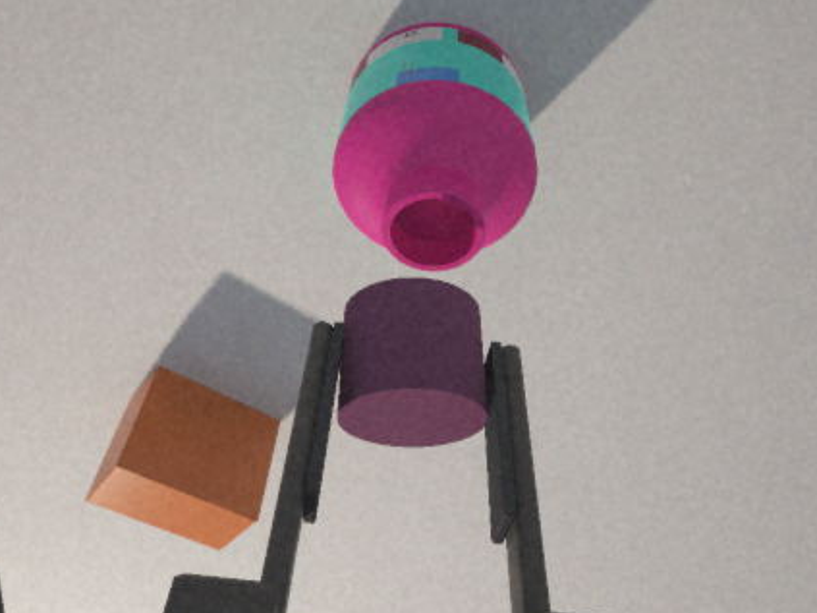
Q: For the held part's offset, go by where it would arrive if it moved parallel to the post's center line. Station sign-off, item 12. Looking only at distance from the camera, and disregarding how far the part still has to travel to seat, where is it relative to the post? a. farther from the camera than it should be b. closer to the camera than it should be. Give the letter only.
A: a

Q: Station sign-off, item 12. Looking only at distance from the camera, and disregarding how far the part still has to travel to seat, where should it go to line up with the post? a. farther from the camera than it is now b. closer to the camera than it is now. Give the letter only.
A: b

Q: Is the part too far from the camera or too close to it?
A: Too far from the camera, by 7.2 mm.

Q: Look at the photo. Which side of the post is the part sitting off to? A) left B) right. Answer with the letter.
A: A

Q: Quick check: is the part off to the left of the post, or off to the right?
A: It's off to the left.

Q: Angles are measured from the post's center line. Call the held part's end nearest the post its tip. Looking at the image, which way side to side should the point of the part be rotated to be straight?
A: Right

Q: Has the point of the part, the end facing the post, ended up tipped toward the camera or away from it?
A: Toward the camera

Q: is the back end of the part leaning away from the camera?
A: yes

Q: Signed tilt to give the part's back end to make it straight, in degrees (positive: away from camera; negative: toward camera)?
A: -14°
